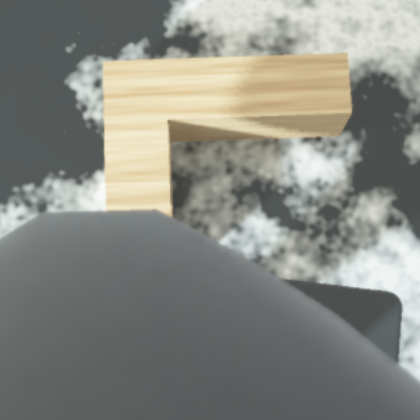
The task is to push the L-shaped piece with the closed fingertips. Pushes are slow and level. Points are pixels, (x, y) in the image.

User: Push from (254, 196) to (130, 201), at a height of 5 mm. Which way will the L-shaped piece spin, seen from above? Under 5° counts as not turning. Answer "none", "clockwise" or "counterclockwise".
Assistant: clockwise
